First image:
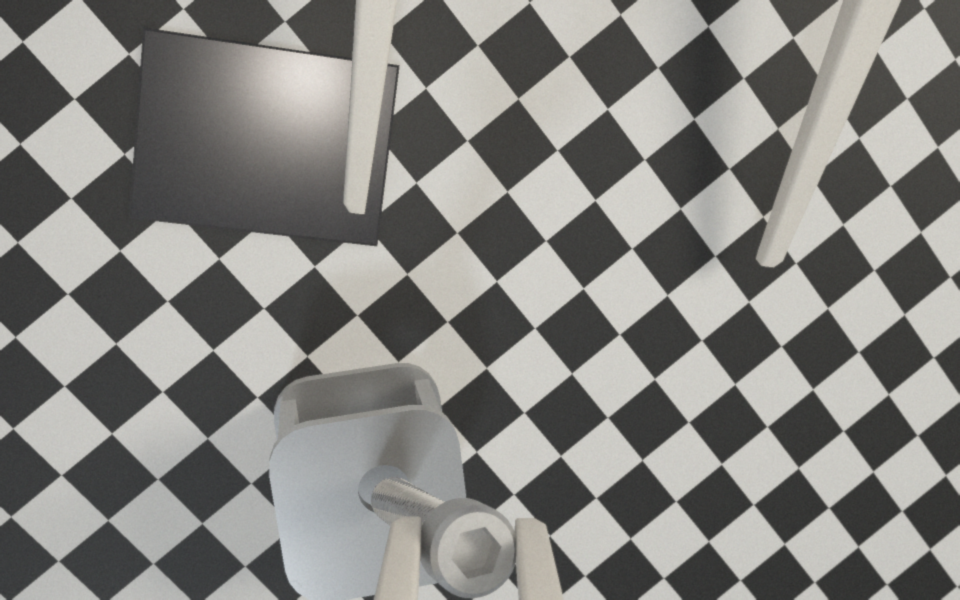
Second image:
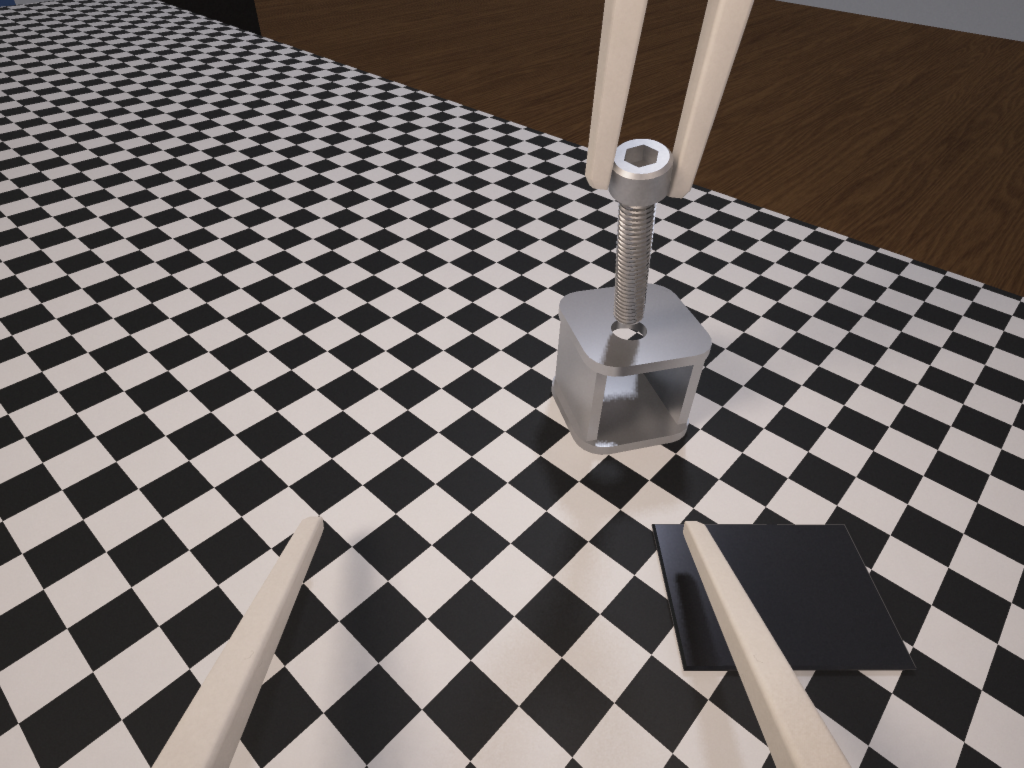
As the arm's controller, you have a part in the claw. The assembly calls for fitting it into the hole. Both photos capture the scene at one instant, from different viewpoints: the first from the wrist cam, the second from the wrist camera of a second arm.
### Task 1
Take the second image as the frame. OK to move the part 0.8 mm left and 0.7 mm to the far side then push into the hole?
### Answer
Not yet. That move goes the wrong way. Tilt the part's rear end 4 degrees right and 16 degrees to the far side, pivoting on its tip. Move the part 0.8 mm right and 0.7 mm to the far side. Then guide it straight in.

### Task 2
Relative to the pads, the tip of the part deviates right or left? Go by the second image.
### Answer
right
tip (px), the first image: (391, 498)
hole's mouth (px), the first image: (384, 489)
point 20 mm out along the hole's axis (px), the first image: (393, 537)
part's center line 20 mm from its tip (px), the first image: (421, 517)
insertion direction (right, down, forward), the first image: [-0.16, -0.21, 0.96]
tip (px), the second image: (628, 314)
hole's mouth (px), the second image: (629, 329)
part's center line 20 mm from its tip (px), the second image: (633, 258)
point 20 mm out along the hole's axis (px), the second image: (641, 262)
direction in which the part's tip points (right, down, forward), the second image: [0.10, 0.56, 0.82]
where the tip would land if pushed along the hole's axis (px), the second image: (625, 330)
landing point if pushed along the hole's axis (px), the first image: (389, 487)

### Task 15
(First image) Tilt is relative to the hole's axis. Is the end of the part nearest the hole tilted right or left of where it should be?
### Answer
left

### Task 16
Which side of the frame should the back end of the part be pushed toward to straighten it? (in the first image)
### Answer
Left
